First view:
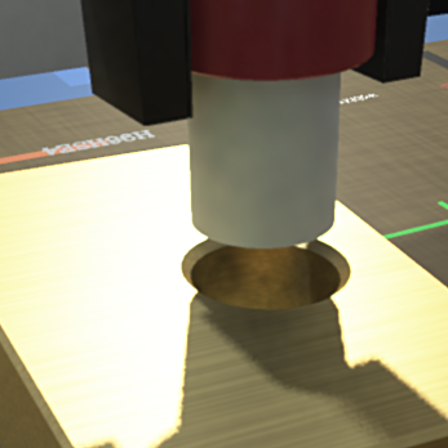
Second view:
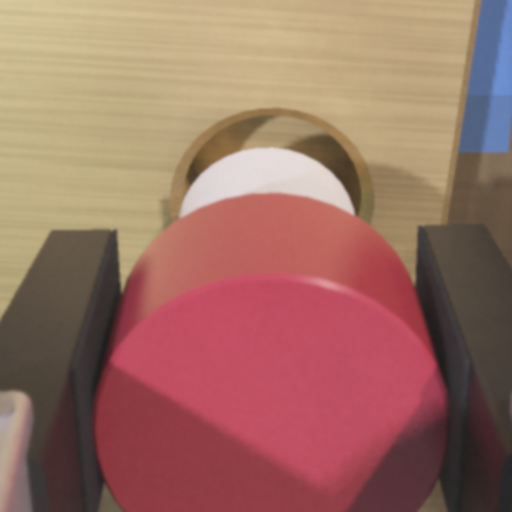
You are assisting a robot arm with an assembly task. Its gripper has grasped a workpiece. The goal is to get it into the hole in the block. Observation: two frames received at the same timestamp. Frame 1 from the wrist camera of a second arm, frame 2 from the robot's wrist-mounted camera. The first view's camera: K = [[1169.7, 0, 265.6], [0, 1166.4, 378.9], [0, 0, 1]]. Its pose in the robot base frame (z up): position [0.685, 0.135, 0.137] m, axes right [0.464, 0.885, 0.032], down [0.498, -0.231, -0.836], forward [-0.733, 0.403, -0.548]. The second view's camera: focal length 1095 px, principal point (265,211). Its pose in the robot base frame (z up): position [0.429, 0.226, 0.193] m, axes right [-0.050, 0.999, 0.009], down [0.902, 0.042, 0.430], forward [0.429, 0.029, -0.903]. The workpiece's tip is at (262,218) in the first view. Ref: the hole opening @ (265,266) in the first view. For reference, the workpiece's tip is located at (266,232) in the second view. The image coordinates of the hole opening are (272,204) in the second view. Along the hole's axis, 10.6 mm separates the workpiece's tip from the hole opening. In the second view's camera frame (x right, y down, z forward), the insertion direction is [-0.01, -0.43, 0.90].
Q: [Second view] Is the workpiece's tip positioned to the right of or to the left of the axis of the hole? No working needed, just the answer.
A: Left
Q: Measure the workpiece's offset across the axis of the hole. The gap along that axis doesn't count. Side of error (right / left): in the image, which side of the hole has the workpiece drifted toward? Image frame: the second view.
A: Left
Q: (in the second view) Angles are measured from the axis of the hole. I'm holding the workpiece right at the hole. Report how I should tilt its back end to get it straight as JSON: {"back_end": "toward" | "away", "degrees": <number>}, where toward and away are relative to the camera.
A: {"back_end": "away", "degrees": 3}
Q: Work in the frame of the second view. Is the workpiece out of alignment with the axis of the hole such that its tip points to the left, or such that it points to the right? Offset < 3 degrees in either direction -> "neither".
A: neither
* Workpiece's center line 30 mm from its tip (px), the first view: (263,61)
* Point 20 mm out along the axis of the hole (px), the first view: (269,171)
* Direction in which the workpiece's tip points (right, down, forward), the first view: [0.00, 0.86, 0.51]
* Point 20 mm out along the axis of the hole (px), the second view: (274,261)
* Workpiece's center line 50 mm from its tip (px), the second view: (270,408)
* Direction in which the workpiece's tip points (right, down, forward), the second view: [-0.01, -0.38, 0.92]
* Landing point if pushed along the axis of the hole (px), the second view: (266,203)
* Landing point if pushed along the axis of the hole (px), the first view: (261,267)
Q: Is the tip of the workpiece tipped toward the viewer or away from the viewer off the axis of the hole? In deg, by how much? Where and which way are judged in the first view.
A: Toward, 2 degrees
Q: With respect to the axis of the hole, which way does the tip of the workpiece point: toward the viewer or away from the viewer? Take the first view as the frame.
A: Toward
